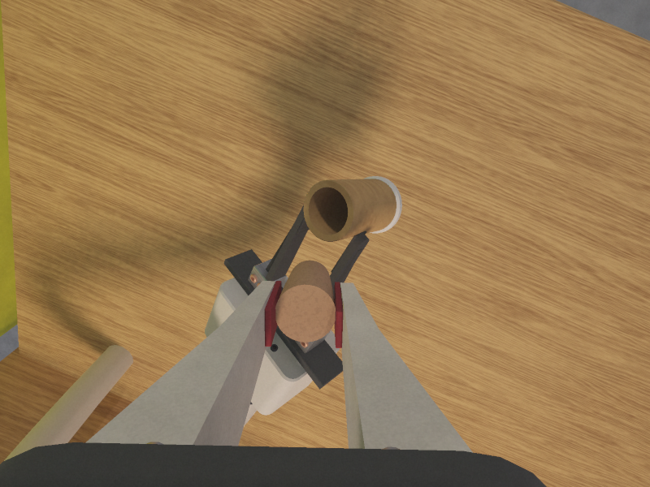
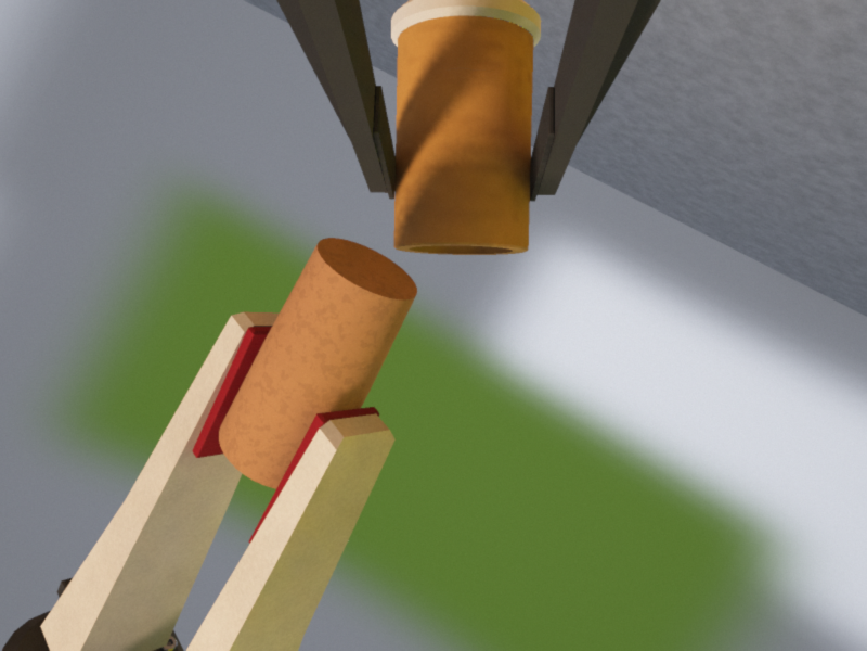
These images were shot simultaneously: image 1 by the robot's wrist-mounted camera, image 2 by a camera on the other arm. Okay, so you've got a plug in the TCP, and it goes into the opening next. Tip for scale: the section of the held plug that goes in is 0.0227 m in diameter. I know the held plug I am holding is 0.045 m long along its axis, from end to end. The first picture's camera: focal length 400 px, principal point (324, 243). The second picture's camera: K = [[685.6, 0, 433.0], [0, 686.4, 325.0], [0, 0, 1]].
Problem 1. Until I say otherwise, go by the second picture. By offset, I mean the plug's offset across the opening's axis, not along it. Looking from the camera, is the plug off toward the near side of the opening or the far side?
Near side

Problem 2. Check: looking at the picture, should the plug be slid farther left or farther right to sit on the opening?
Farther right

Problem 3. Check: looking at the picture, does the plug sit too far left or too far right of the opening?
Too far left

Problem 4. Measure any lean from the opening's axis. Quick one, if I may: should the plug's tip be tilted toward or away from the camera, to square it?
Away

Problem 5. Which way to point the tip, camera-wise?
Away from the camera.

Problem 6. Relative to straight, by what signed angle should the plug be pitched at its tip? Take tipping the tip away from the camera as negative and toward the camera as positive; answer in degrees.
-24°

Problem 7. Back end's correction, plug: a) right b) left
a

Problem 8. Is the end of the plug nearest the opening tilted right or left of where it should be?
right

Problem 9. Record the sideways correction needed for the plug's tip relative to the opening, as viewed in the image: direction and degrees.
Left, 26°
